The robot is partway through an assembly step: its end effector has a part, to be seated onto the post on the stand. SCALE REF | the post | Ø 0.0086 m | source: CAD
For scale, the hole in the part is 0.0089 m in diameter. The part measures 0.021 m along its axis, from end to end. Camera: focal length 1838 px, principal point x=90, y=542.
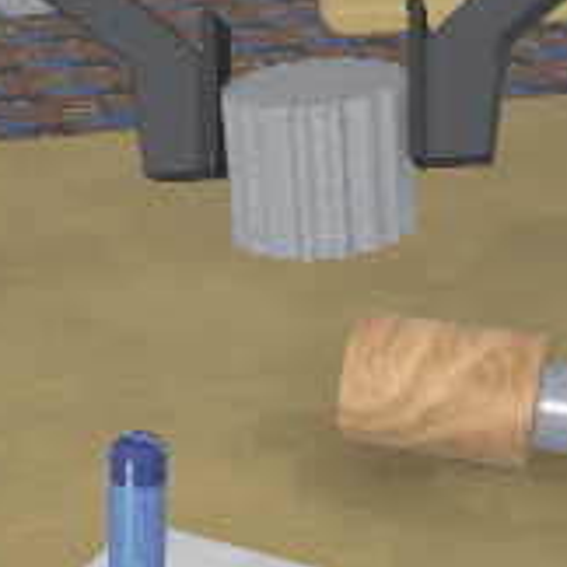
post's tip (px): x=139, y=439
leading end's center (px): x=324, y=229
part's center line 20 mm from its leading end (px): x=315, y=90
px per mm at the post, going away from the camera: 3.0
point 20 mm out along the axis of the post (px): x=141, y=313
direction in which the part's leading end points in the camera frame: [0.12, 0.88, 0.46]
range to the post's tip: 27.1 cm
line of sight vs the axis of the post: 64°
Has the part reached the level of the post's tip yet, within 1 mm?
no
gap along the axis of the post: 29 mm
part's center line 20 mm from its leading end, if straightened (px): x=333, y=91
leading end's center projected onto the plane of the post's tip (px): x=311, y=414
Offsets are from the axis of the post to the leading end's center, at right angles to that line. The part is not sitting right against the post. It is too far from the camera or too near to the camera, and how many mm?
Too far from the camera, by 11 mm.
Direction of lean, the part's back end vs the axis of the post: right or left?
left
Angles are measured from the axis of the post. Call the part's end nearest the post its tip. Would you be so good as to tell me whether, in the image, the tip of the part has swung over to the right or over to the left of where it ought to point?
It has swung 7° over to the right.
